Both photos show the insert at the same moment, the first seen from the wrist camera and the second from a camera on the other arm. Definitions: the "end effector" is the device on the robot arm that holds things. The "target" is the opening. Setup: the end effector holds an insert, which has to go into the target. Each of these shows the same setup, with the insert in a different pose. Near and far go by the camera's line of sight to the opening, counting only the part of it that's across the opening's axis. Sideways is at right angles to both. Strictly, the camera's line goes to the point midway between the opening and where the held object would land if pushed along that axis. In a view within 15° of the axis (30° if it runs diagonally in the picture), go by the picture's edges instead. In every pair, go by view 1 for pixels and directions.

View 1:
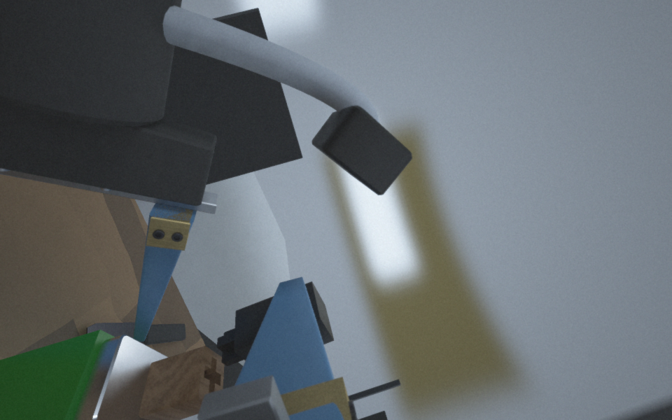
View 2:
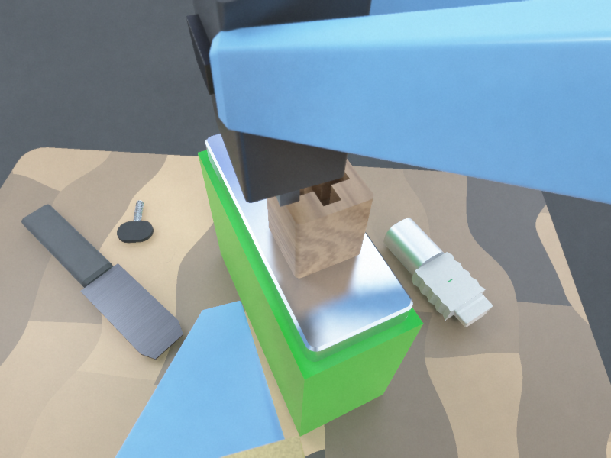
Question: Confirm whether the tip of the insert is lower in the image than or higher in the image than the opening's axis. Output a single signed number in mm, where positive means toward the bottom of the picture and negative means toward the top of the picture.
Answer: -12

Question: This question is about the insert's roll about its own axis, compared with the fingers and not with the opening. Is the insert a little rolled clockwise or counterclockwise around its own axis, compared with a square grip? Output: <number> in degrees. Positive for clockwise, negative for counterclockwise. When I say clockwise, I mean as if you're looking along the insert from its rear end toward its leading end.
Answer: -20.5

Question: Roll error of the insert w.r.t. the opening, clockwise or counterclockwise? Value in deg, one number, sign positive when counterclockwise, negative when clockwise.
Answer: -4.9
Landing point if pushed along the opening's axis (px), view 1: (214, 352)
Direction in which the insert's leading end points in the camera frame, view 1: [-0.94, 0.35, -0.03]

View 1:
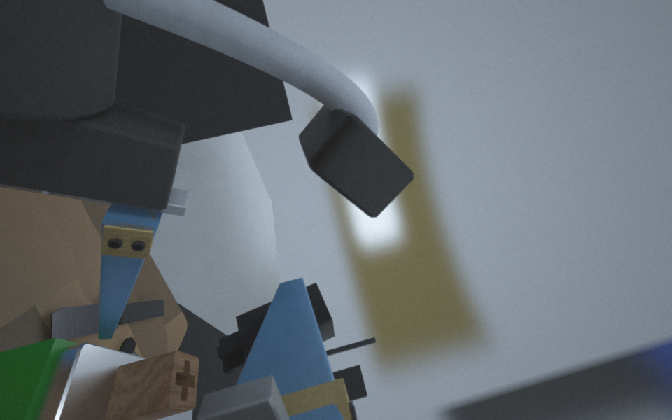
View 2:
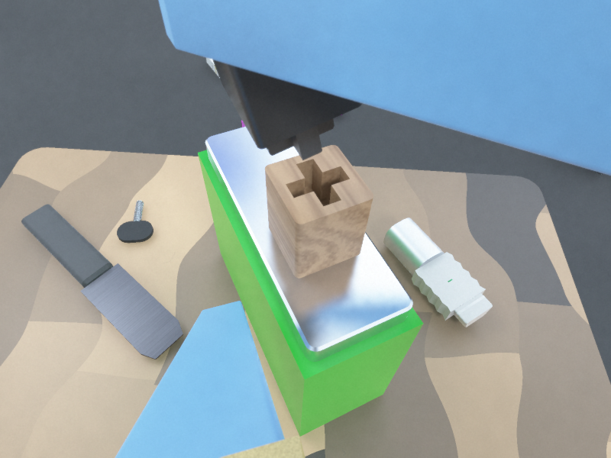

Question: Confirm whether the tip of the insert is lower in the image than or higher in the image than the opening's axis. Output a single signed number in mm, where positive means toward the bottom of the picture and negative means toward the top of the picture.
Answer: -7

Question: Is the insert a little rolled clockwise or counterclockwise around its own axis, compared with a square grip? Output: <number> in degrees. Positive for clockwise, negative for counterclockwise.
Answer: -31.3

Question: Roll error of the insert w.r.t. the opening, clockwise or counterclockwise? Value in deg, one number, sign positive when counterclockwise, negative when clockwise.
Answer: -2.1
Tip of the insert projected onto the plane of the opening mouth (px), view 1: (187, 366)
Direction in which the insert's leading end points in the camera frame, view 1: [-0.91, 0.33, -0.25]

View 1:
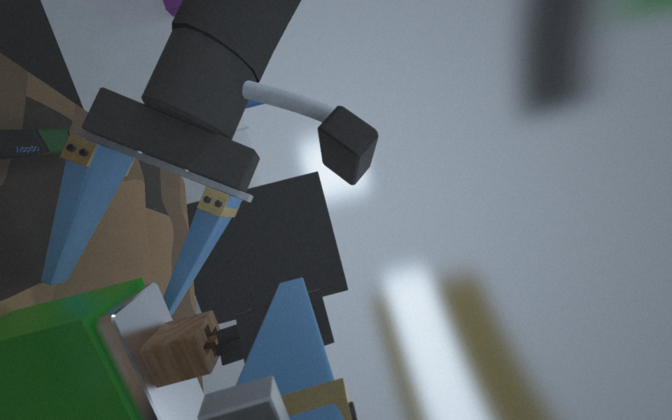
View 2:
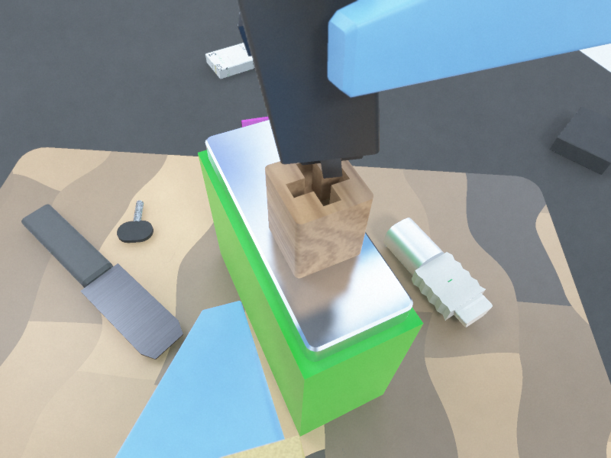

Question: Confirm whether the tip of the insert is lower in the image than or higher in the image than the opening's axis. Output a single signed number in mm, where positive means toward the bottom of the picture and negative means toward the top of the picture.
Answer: 5

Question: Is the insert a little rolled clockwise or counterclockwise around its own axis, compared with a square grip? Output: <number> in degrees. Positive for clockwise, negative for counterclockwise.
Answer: 31.3

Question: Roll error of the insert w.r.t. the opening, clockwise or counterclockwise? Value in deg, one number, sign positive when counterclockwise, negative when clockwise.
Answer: -24.6
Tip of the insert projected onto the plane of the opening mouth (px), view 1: (209, 350)
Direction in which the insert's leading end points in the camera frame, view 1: [-0.95, 0.24, -0.19]

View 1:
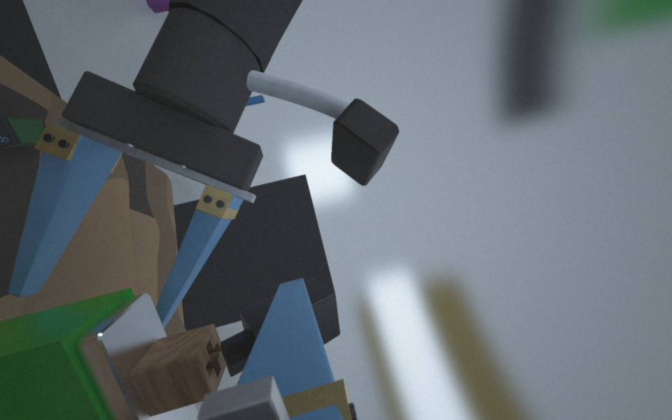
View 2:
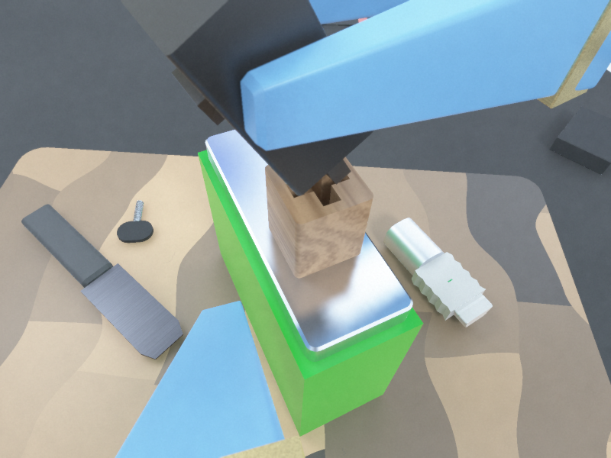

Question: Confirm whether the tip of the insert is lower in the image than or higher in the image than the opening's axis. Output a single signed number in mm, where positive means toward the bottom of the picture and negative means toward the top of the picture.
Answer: 2

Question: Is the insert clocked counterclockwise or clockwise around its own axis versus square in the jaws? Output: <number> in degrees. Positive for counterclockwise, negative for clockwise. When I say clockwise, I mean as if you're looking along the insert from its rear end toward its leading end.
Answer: 1.6

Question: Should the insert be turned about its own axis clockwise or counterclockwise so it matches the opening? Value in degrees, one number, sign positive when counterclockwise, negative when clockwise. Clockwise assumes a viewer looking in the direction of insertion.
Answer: -6.7
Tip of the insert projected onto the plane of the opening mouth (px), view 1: (212, 363)
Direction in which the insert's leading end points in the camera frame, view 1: [-0.80, 0.25, -0.54]

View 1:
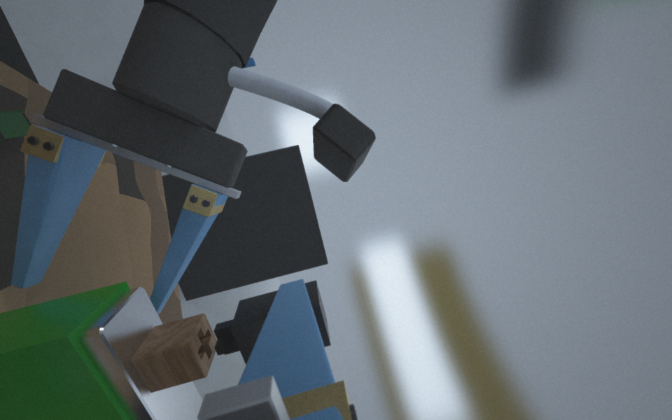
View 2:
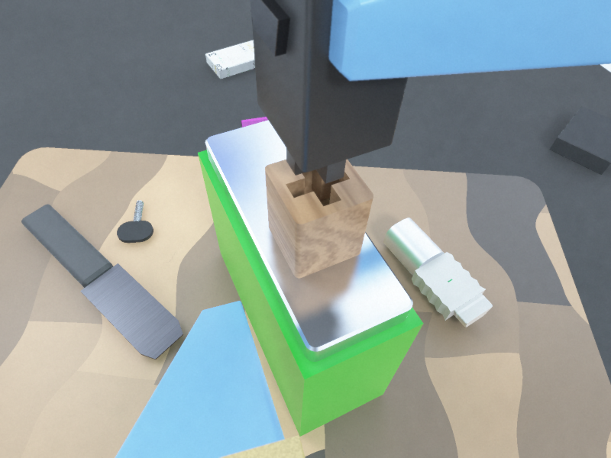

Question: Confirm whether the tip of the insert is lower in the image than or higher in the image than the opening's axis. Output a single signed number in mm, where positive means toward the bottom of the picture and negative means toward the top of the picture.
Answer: 0

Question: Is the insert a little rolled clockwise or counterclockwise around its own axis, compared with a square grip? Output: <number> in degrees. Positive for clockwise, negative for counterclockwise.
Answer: 0.0

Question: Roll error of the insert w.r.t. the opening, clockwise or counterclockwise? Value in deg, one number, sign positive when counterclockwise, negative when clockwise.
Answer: 0.0
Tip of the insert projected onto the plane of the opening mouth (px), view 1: (205, 343)
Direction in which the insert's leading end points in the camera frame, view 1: [-0.97, 0.24, -0.07]
